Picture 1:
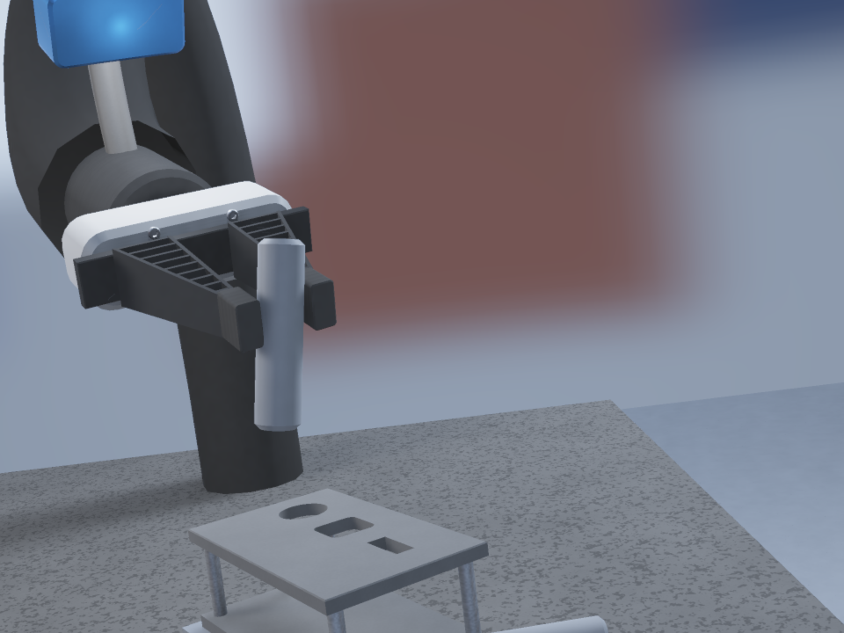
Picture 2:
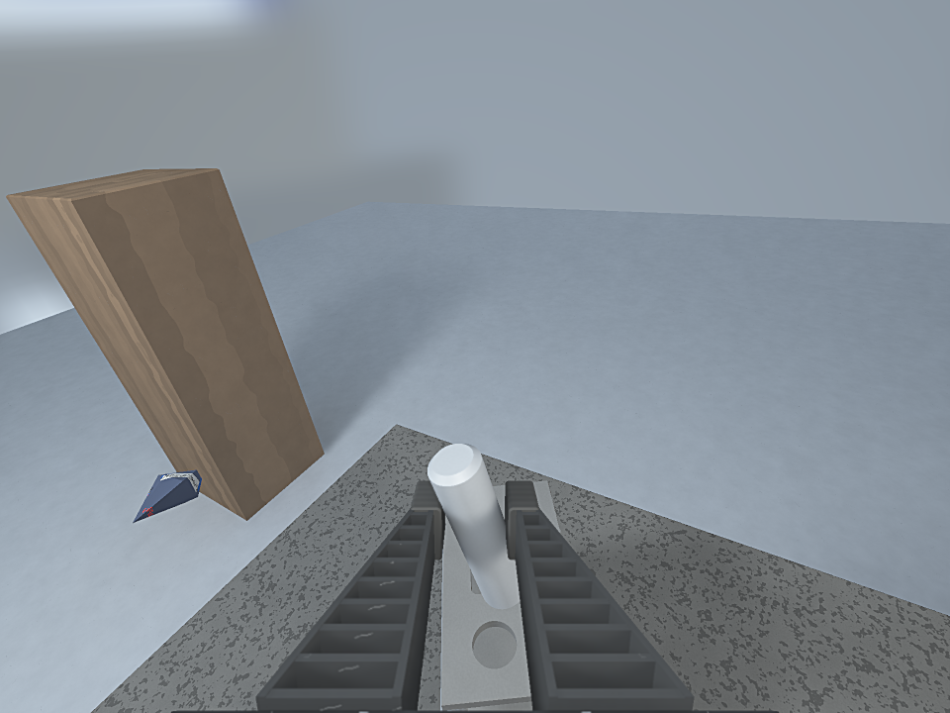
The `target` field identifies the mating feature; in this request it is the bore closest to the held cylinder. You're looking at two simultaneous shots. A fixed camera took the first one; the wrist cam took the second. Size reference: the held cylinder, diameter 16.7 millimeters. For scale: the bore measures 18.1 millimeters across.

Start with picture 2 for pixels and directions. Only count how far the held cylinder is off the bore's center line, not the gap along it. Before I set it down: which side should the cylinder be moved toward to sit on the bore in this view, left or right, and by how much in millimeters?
Left, 7 millimeters
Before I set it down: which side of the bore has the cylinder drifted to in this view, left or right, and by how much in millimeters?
Right, 7 millimeters
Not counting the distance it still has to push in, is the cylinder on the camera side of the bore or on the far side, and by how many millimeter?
On the far side, 2 mm.
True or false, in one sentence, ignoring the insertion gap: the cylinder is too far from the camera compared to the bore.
True, it is too far from the camera.
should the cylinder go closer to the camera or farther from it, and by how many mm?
closer to the camera, 2 mm
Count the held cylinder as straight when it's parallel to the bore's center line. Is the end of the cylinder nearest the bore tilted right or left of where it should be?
right
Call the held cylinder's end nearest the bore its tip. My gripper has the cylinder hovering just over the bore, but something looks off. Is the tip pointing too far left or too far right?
Too far right.
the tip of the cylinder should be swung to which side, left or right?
left
